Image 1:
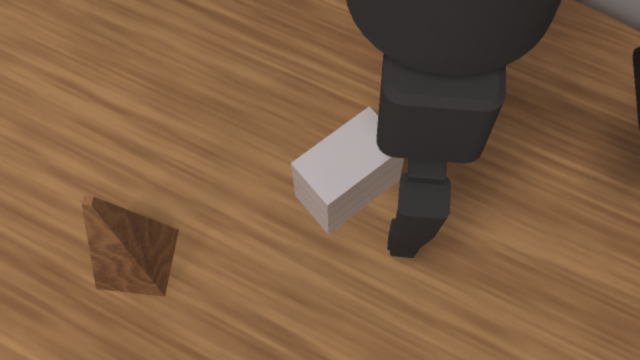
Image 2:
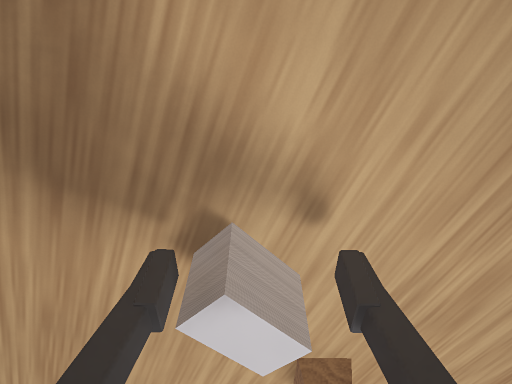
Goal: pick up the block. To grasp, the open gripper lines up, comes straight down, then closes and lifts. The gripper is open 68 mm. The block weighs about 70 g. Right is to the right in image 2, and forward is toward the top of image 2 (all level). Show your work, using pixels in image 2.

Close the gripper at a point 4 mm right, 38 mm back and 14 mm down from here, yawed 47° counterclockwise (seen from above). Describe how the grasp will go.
Open fingertips: (223, 324) and (312, 262)
Their height above the table: 17 mm
Way in: clear.
The fingers overlap it by 29 mm from their tips.
Width at the pads: 30 mm
Once gripped, the pads press on it head-on.
Weight: about 70 g
Center of mass: (247, 297), 10 mm horizontally from the middle of where it's gripped
The pads can hold that.
Answer: It's held firmly, and lifts cleanly.
